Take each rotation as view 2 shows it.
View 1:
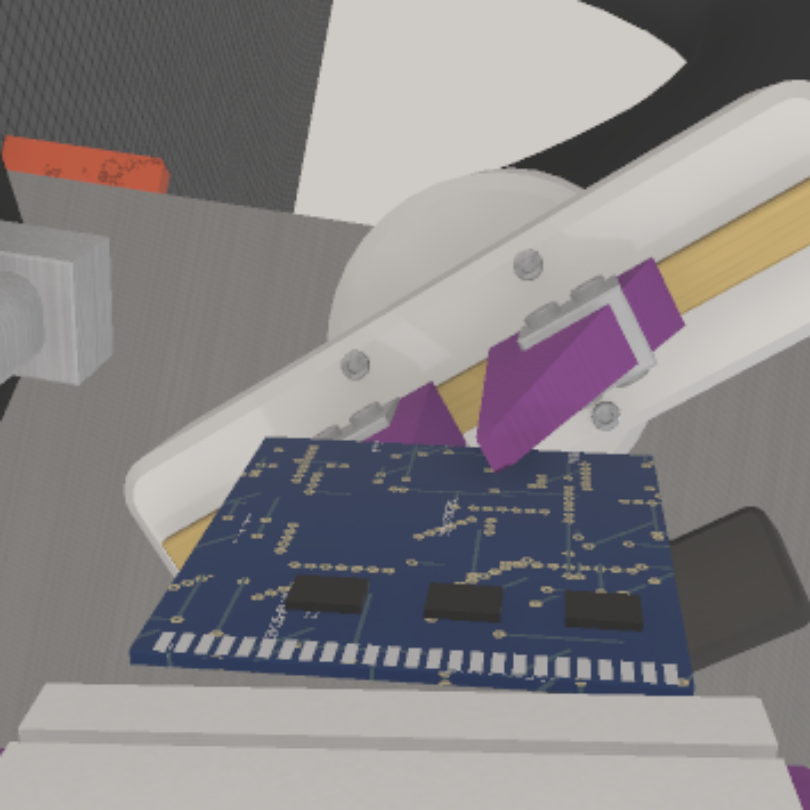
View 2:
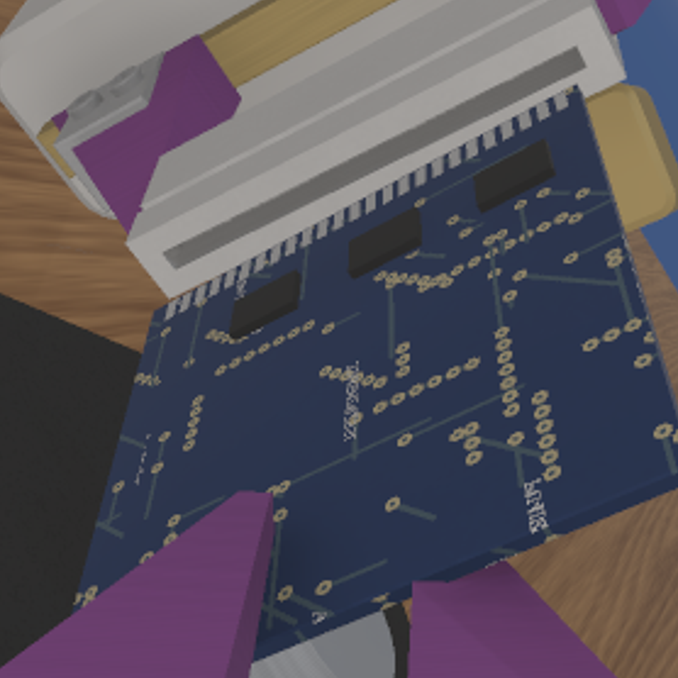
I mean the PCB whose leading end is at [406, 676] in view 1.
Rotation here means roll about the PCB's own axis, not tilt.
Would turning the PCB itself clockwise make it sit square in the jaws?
yes
